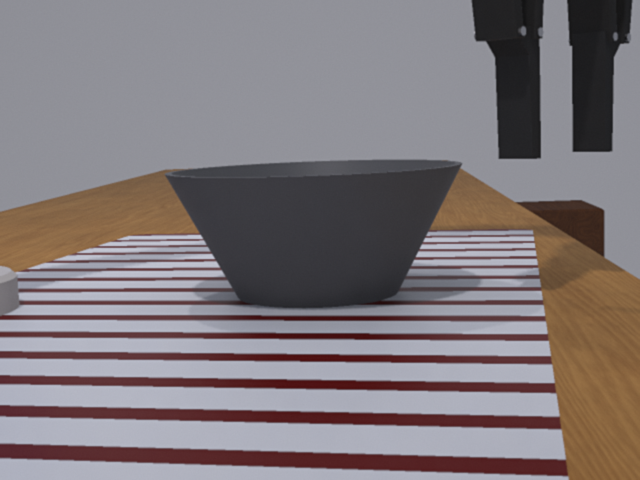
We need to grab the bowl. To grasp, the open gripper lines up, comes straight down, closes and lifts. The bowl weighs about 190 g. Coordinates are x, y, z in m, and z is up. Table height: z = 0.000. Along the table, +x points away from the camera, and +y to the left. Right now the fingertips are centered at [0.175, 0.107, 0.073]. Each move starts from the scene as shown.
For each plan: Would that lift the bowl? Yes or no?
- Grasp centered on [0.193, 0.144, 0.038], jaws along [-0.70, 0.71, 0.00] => No
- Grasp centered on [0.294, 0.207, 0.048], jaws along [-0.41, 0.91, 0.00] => No
